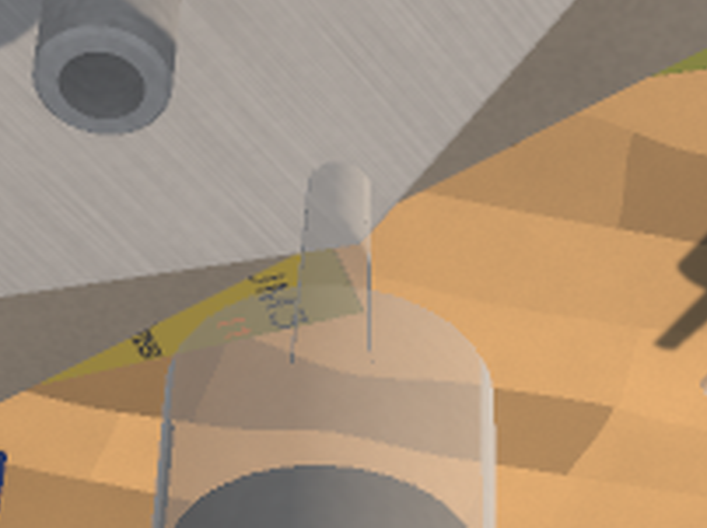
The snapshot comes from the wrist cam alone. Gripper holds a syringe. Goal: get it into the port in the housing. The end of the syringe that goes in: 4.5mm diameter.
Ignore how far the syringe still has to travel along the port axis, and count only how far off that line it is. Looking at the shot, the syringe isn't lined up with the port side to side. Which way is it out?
Right
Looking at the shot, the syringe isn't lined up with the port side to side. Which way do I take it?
Left
